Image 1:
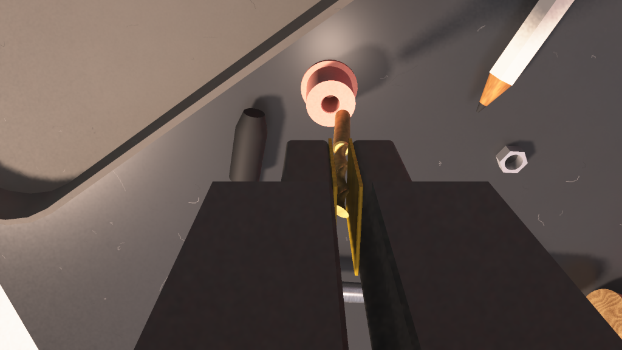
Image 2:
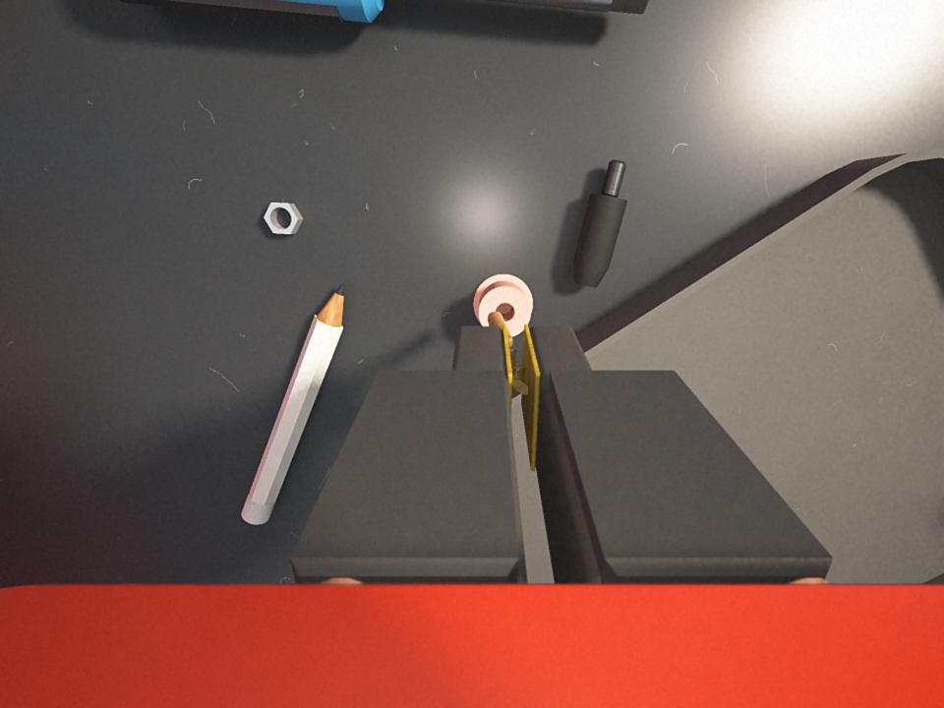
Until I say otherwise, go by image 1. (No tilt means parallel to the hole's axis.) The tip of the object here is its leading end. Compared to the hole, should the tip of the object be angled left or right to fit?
Left.
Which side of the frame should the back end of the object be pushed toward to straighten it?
Right
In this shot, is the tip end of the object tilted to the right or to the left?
It's tilted to the right.
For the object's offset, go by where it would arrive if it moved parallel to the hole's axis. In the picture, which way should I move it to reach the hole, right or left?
left
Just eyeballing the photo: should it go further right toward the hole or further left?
It should go further left.
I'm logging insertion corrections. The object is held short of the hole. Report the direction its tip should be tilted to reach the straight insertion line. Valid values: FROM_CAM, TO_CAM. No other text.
TO_CAM
